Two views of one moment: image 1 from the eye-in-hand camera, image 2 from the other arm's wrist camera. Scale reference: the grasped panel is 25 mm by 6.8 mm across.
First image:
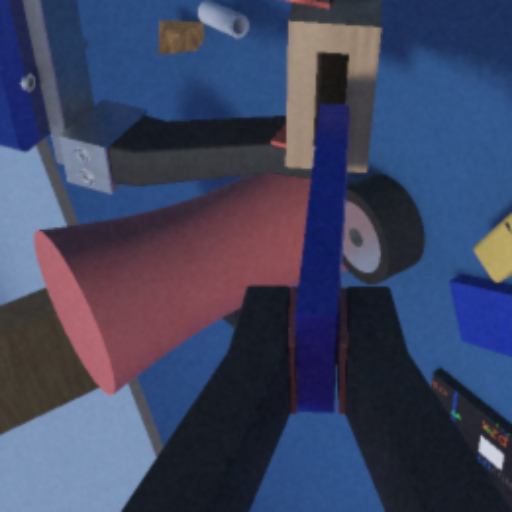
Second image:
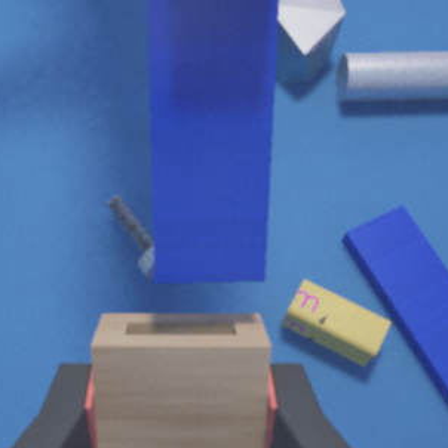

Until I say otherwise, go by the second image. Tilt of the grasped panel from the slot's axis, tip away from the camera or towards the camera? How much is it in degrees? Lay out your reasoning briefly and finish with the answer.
If it were straight, the grasped panel would be seen about 74° from end-on
It's seen about 74° from end-on
Its back end leans 74 - 74 = 0°
Answer: 0°
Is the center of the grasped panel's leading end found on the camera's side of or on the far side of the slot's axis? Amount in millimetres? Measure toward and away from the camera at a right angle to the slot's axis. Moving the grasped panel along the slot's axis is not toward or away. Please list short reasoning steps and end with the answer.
The second image: tip at [208, 278], slot at [180, 328]
The first image: tip at [333, 150], slot at [330, 102]
Let g be the gap along the axis, d the offset away from the second image's camera, and s the offset to the right in the second image
s ≈ 6.4 mm
In the second image it looks 11.6 mm out along the axis: 0.93 g + 0.36 d - 0.01 s = 11.6
In the first image it looks 2.1 mm across the axis (right is positive): 1.0 d + 0.02 s = 2.1
Solving: g = 11.8 mm, d = 2.0 mm
Answer: far side, 2.0 mm
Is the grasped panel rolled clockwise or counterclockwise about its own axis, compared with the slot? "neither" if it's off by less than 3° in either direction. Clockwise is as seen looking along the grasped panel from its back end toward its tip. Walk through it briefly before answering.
Across its tip, its midline runs from [154, 279] to [262, 277]
Matched to the slot, that would run from [154, 278] to [262, 278]
So it's rolled about 2° counterclockwise
Answer: neither
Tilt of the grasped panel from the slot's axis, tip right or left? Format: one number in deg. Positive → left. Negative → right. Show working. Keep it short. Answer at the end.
Tip at [208, 278]
50 mm back along its center line: [211, 34]
If it were straight, that would be at [213, 33]
The difference has a component of 1.8 px left
At about 5.07 px/mm, that's 1.8 / 5.07 = 0.4 mm
Its back end leans asin(0.4 / 50) = 0° that way
Answer: 0
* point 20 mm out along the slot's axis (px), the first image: [325, 145]
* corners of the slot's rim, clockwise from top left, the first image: [317, 51], [349, 54], [342, 148], [313, 146]
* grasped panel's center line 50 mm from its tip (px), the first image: [322, 287]
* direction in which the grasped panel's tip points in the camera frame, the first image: [0.06, -0.67, 0.74]
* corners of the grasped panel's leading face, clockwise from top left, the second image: [154, 275], [260, 273], [265, 281], [154, 283]
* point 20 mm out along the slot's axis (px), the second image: [180, 245]
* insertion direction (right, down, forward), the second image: [0.00, 0.92, 0.40]
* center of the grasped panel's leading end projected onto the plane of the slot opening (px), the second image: [207, 326]
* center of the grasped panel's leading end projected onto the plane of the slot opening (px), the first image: [335, 125]
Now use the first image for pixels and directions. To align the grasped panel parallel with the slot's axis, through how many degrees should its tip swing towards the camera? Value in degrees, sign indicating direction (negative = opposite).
0
